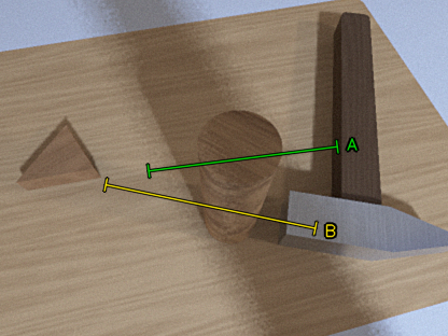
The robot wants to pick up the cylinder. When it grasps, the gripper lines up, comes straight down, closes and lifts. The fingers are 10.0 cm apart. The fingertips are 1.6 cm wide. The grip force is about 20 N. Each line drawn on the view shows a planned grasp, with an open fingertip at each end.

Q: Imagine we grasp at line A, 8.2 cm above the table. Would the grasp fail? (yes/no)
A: no
